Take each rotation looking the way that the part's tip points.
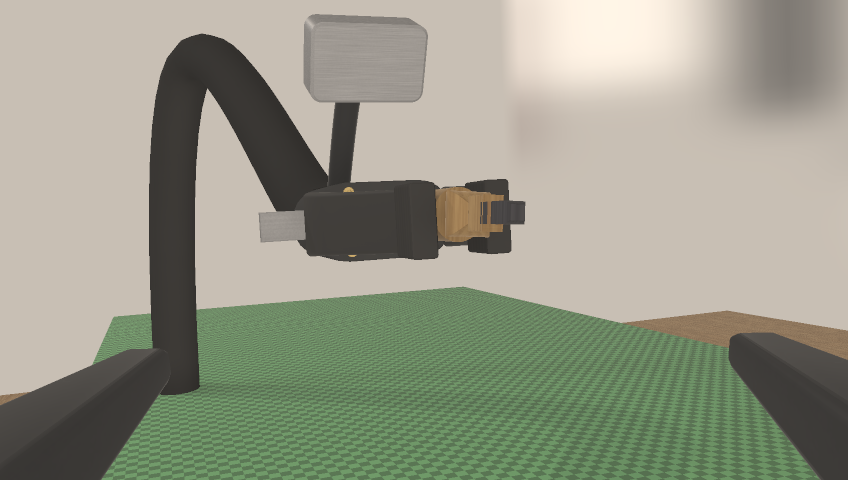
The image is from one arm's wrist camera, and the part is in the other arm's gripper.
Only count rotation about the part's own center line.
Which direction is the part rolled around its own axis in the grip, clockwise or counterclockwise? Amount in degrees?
5 deg counterclockwise
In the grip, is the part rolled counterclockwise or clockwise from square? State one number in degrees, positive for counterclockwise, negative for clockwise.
5
